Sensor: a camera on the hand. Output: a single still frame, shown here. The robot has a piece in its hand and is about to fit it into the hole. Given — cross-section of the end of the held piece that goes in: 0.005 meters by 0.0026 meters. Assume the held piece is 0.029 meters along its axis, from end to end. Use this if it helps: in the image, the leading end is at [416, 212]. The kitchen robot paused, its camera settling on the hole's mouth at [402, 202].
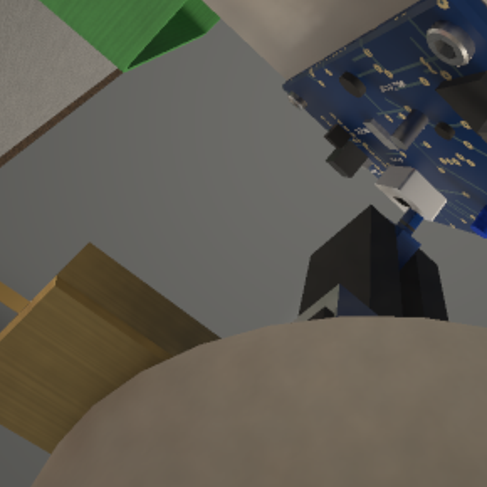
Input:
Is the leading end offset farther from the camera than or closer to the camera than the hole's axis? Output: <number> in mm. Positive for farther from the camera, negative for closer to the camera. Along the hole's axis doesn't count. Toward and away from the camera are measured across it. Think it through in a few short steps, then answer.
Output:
Leading end at [416, 212], hole at [402, 202]
Gap along the axis ≈ 0.5 mm
Pushed straight in, it lands at [417, 211]
Its miss has a component of 2.3 px closer to the camera
Scale that way ≈ 0.83 px/mm
Offset = 2.3 / 0.83 = 2.8 mm
=> -2.8
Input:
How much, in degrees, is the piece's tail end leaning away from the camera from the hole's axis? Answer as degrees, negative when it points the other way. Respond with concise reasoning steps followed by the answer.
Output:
If it were straight, the piece would be seen about 79° from end-on
It's seen about 86° from end-on
Its tail end leans 86 - 79 = 7° farther from the camera, so its leading end points closer to the camera
=> 7
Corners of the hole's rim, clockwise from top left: [392, 196], [402, 198], [412, 207], [401, 205]
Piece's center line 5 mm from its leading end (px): [403, 230]
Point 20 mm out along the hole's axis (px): [350, 270]
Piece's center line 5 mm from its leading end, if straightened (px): [403, 229]
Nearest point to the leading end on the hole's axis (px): [401, 203]
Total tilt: 7°
